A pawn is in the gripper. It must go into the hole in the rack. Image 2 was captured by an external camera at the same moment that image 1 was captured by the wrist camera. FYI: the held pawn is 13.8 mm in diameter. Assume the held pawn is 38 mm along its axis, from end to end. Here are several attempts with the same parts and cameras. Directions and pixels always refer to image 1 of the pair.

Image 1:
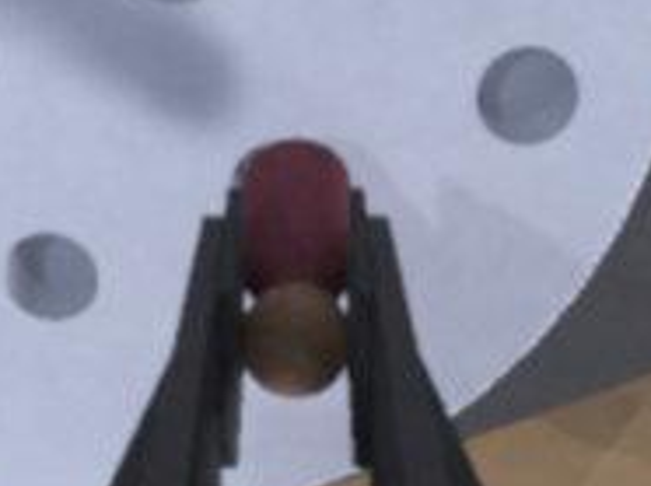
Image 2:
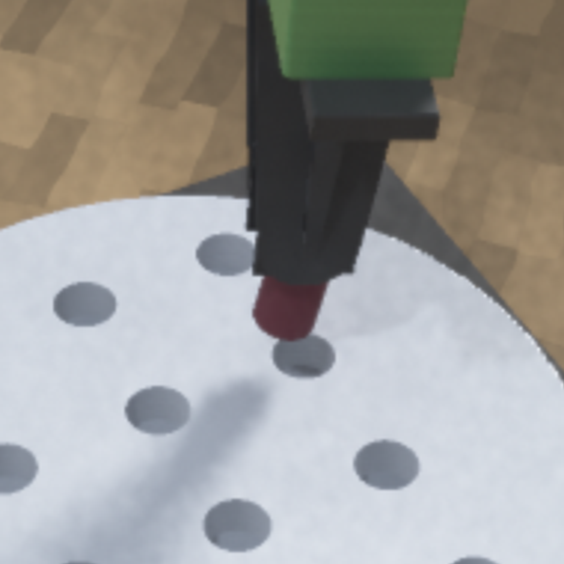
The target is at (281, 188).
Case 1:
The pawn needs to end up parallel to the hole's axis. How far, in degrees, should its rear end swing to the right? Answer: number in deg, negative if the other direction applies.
0
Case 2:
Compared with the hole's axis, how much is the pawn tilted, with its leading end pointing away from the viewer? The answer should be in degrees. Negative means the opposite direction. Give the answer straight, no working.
-11
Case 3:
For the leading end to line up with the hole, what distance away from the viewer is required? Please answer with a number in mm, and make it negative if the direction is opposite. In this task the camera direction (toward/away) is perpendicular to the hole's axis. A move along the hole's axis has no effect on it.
5
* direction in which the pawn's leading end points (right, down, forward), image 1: [0.01, -0.59, 0.80]

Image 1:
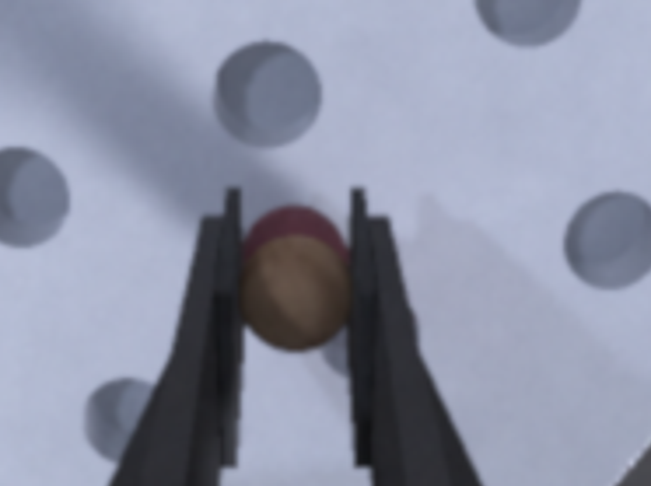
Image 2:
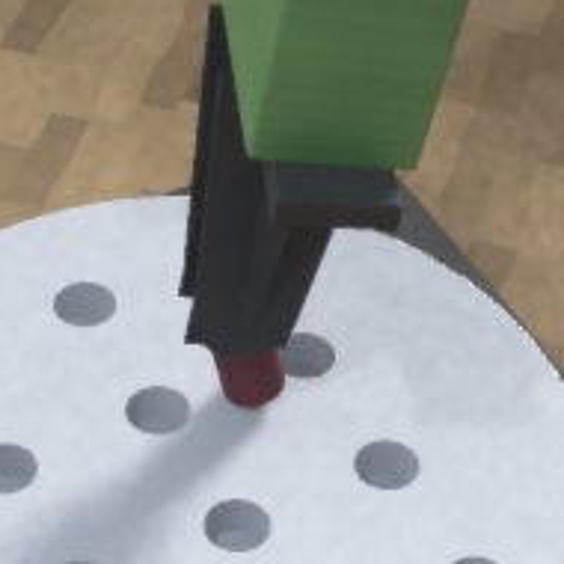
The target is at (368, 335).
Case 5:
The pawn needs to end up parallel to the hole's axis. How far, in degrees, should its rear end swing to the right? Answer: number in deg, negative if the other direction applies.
-1
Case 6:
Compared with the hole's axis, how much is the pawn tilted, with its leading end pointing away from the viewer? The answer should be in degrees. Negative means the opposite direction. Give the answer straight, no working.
12
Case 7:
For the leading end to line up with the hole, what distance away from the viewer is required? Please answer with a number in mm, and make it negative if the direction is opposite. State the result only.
13
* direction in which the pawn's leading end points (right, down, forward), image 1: [-0.01, -0.14, 0.99]

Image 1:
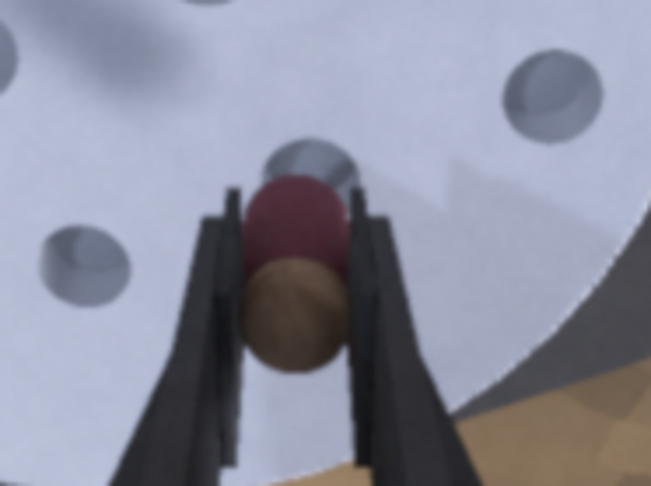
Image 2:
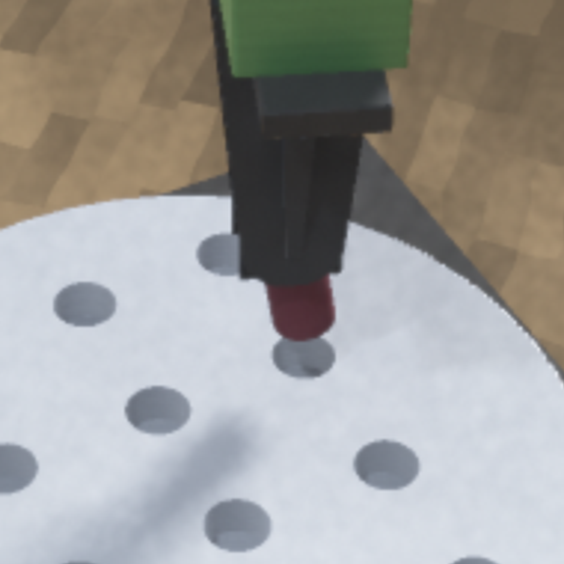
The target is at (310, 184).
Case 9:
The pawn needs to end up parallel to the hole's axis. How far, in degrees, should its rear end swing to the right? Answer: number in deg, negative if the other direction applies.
-1
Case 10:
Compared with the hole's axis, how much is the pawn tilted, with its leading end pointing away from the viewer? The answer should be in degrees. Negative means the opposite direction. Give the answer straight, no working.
10
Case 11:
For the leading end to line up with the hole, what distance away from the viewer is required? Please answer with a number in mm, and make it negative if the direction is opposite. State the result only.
1
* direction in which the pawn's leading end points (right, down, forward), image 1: [0.00, -0.34, 0.94]

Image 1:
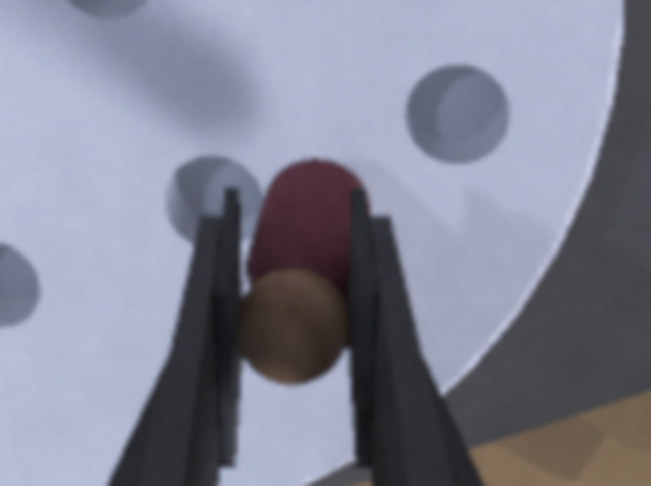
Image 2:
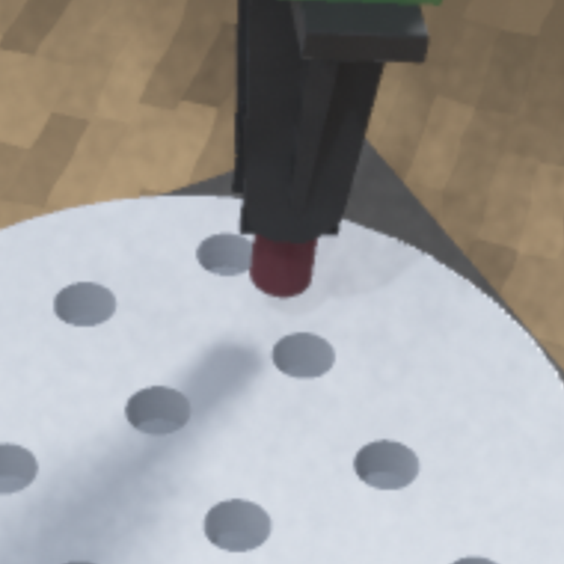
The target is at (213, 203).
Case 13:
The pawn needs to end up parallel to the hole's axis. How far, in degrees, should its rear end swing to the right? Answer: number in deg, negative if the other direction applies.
1
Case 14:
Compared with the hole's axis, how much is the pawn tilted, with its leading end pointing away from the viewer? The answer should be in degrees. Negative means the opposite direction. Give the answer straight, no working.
-4
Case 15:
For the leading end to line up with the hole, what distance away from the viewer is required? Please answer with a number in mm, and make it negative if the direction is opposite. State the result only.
7
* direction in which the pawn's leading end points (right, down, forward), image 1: [0.10, -0.45, 0.88]
